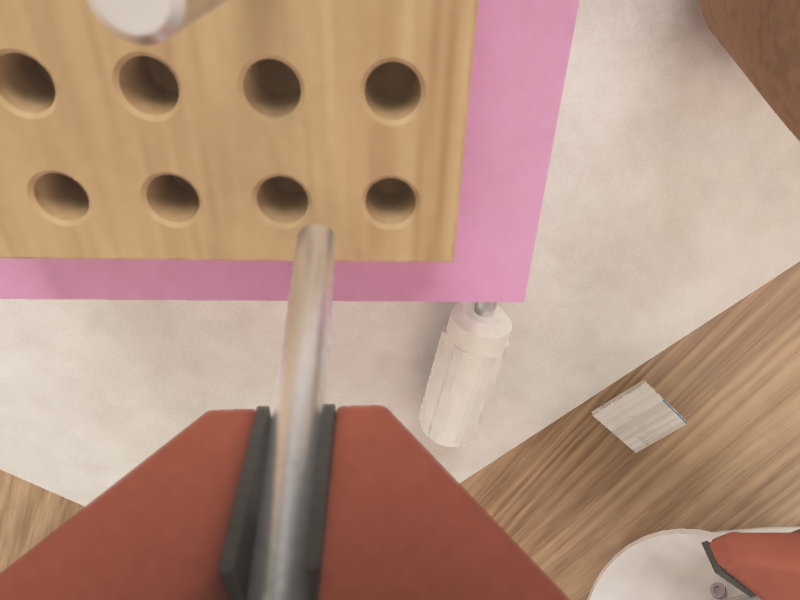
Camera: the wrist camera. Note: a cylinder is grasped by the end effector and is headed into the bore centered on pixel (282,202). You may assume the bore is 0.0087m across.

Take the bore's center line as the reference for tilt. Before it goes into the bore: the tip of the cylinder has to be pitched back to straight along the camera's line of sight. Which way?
Away from the lens

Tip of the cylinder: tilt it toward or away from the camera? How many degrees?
Away, 12.2°

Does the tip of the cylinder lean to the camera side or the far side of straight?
It leans to the camera side, by 12.2°.

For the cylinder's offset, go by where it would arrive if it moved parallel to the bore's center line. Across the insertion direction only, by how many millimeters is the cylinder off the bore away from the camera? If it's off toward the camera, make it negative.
+2 mm

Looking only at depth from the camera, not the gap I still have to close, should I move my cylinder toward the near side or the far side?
Toward the near side.

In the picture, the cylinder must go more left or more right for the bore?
More left

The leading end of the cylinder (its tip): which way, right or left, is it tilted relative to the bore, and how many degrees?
Left, 3.9°
